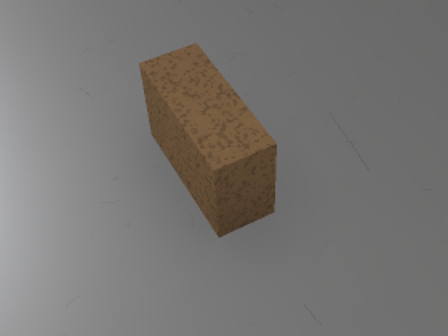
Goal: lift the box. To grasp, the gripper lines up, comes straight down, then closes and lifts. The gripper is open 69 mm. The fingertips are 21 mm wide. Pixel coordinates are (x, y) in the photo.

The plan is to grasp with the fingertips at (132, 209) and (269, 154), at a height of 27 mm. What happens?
It's held firmly, and lifts cleanly.
